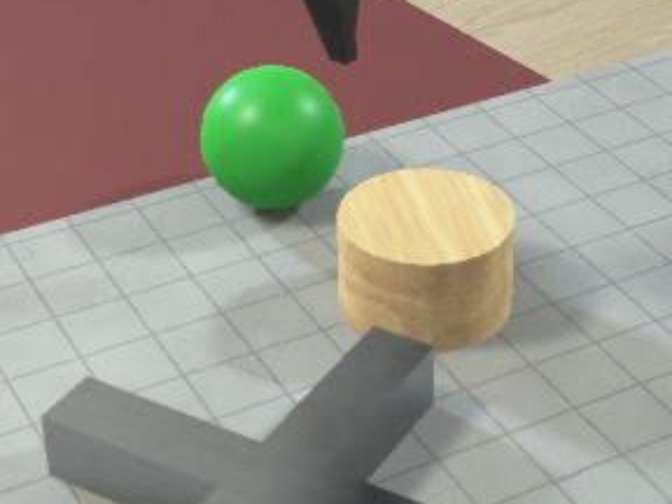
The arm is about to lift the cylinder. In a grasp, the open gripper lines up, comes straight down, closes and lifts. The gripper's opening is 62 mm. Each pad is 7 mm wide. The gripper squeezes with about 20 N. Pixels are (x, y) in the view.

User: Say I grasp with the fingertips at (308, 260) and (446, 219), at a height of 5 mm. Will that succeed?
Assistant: No.
